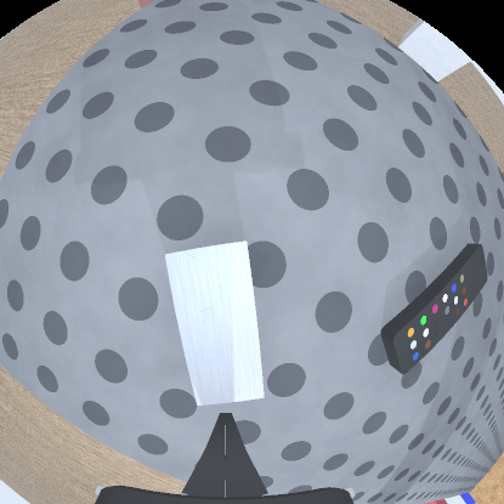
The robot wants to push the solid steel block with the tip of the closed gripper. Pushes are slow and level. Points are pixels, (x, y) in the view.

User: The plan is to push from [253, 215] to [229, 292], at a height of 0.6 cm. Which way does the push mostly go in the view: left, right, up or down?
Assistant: down

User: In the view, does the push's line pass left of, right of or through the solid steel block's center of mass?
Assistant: Through it

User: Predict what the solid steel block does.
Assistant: It slides along with almost no turn.
